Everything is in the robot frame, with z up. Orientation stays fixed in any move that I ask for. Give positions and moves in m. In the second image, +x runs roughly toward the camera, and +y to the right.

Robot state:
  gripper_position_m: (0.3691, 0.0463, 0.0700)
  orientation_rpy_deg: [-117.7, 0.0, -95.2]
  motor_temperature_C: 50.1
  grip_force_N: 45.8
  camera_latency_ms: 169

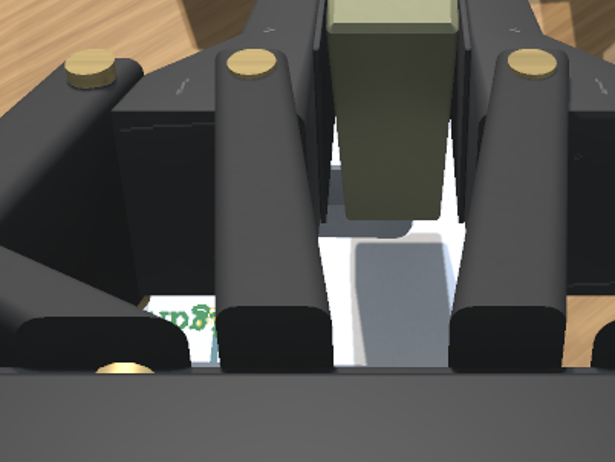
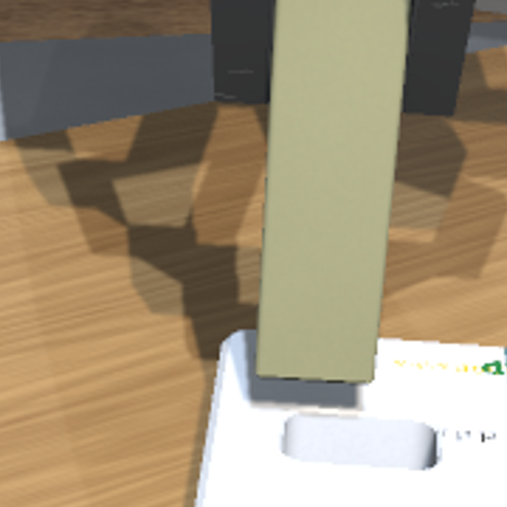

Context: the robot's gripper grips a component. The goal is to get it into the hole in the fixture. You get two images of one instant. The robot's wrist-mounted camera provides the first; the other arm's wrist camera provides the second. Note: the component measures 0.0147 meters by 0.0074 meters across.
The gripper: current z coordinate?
0.0700 m

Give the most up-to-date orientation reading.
[-117.7, 0.0, -95.2]

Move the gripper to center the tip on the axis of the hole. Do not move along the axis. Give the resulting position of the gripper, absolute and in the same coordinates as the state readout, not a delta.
(0.3725, 0.0524, 0.0700)
